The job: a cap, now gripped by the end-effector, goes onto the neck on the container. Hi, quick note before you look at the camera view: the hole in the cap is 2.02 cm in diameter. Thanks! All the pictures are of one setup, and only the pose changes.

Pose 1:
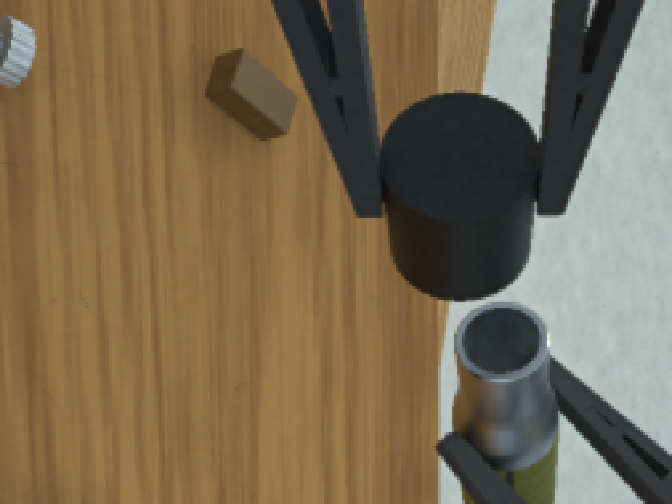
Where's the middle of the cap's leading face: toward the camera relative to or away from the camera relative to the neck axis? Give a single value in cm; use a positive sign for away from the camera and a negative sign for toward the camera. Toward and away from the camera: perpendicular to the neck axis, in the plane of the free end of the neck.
0.00
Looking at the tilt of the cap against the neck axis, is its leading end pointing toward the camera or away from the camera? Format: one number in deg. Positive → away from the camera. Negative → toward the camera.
+4
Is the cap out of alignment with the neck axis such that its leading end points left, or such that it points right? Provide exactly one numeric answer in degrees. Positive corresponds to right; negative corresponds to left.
-3
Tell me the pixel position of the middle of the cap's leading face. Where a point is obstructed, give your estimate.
(460, 242)
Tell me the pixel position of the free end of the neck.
(501, 340)
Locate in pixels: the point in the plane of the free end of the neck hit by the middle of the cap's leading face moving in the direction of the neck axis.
(470, 342)

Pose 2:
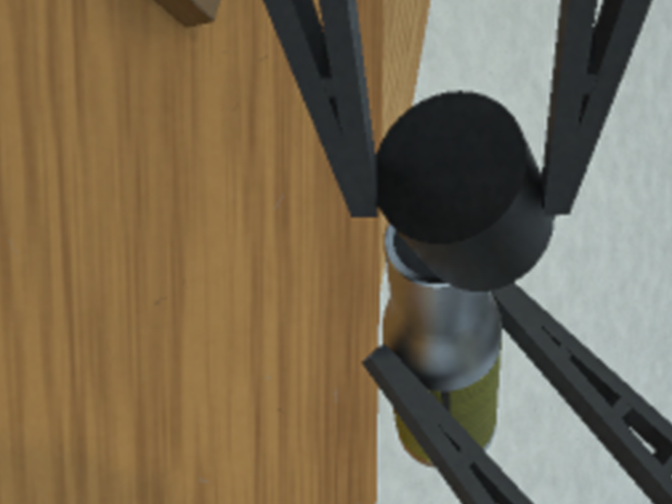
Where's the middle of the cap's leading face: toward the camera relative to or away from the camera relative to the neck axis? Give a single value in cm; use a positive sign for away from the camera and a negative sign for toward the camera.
-0.03
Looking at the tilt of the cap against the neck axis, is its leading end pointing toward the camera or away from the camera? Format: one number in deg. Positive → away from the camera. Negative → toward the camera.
+13
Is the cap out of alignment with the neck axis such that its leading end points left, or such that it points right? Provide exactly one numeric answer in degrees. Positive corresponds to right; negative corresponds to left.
+16
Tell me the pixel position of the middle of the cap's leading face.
(485, 224)
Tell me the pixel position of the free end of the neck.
(437, 239)
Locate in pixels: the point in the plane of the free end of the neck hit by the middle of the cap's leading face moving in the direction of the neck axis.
(484, 240)

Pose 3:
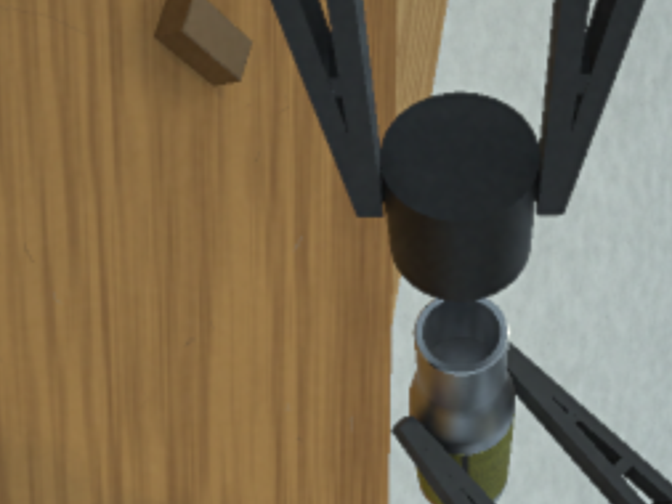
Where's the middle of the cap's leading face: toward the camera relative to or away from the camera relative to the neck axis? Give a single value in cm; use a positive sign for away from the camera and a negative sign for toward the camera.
0.00
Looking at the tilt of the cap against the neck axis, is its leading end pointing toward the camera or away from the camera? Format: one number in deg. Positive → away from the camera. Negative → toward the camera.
0
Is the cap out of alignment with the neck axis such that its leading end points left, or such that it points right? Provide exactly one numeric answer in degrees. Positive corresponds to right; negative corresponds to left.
0
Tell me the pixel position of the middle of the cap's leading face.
(460, 242)
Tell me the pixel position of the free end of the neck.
(461, 331)
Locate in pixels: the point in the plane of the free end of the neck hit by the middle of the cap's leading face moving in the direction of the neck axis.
(461, 331)

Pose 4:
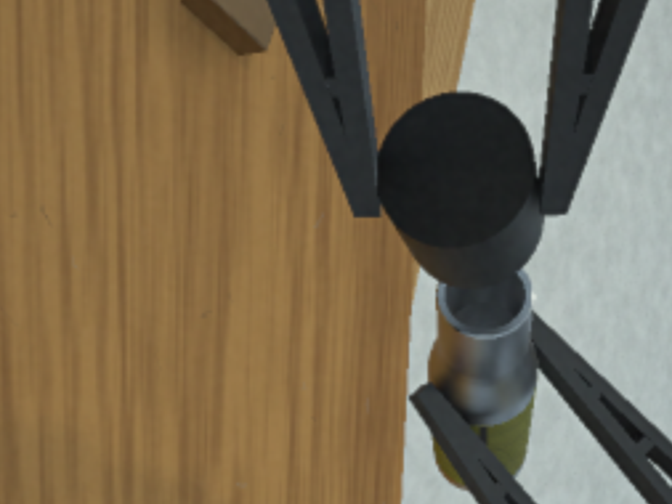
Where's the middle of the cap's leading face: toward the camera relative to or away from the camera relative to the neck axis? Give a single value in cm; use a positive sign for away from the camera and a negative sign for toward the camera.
+0.01
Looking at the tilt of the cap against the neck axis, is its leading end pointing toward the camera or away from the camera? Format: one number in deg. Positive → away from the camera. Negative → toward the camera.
+17
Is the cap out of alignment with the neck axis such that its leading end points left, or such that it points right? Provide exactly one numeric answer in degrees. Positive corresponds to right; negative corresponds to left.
+8
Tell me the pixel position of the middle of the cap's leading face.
(473, 220)
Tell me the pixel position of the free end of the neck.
(485, 294)
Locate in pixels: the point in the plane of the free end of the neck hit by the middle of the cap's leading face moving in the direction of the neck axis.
(473, 293)

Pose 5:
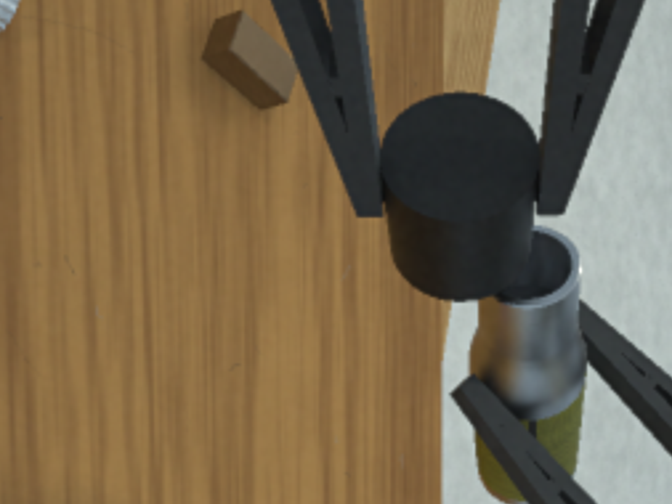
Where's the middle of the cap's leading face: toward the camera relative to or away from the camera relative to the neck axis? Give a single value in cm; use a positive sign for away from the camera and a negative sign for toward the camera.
-0.20
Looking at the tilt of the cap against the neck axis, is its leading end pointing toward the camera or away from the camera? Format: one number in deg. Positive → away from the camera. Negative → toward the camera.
+6
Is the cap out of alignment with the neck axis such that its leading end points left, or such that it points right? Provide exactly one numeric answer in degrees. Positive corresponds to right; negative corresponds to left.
-3
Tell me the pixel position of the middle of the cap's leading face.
(460, 242)
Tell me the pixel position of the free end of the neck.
(528, 264)
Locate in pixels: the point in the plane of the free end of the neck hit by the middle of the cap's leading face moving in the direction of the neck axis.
(463, 276)

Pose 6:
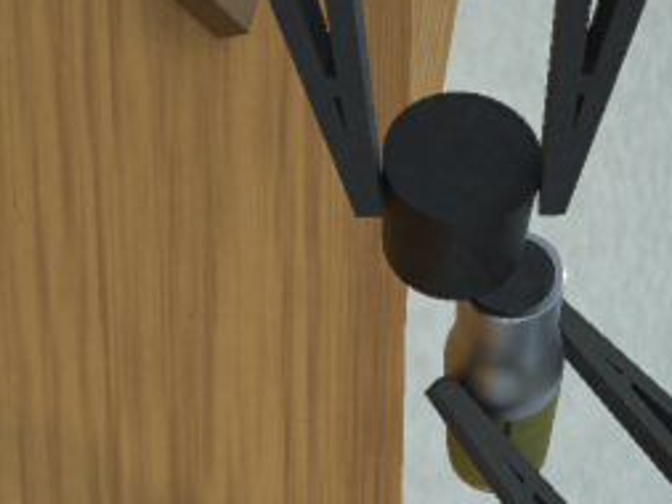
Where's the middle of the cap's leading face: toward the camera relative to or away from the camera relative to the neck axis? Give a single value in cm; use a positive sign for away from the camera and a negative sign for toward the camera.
+0.35
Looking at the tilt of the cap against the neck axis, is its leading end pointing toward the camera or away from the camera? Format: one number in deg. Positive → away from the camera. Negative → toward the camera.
+1
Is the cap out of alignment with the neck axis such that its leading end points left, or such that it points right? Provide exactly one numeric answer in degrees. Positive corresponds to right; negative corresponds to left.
-5
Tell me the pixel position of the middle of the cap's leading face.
(452, 240)
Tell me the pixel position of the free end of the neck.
(510, 273)
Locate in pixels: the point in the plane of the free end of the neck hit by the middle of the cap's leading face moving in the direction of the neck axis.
(452, 254)

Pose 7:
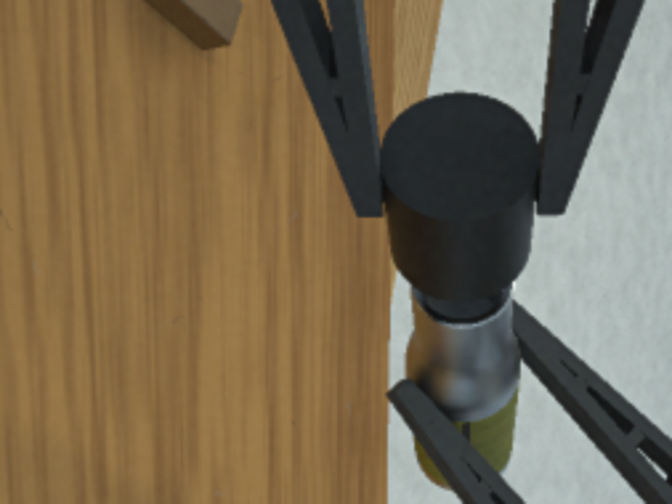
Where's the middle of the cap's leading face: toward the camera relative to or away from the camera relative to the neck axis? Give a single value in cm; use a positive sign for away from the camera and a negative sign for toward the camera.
0.00
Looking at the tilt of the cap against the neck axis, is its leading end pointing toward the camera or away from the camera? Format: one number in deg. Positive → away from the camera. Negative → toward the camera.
0
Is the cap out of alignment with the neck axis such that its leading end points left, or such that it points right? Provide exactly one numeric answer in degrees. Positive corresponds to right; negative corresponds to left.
0
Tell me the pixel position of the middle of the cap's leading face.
(460, 242)
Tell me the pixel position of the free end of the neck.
(462, 281)
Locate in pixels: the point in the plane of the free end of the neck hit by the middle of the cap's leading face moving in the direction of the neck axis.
(461, 281)

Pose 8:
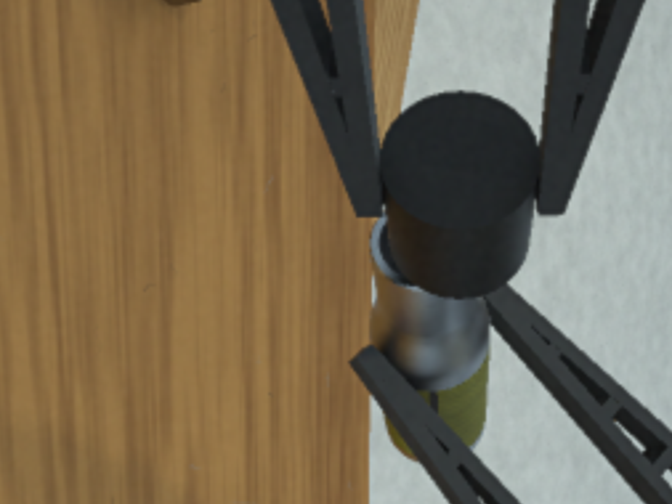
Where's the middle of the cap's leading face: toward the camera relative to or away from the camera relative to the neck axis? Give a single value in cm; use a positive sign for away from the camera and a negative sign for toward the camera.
-0.03
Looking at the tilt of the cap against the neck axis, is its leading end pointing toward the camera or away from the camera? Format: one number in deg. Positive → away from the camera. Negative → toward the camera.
+3
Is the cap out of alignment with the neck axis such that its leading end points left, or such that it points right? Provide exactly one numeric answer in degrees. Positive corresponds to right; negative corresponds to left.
0
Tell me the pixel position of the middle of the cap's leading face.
(459, 236)
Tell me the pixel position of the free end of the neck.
(424, 241)
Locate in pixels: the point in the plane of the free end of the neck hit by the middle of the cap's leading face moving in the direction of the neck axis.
(459, 241)
